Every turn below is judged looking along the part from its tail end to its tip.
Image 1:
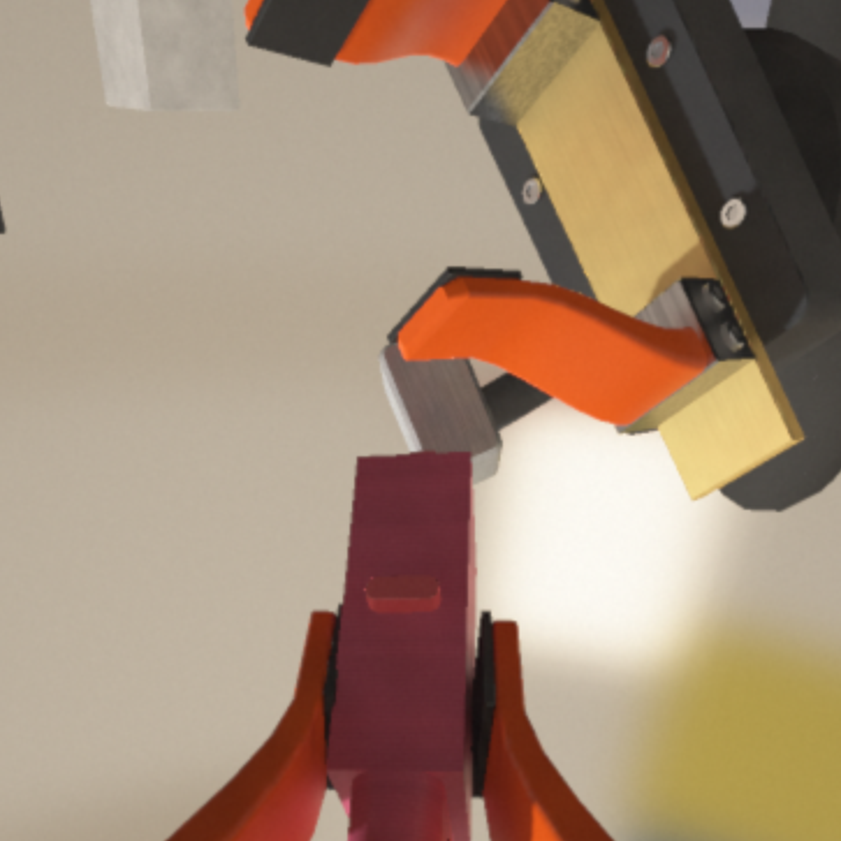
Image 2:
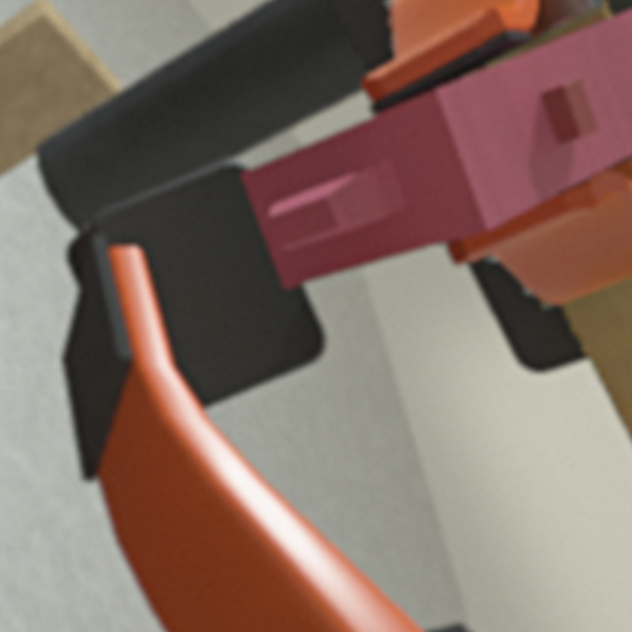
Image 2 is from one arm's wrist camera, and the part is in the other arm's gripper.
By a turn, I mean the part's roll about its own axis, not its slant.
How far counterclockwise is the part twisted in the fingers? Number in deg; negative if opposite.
7
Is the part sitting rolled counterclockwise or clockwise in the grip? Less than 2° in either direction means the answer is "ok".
counterclockwise
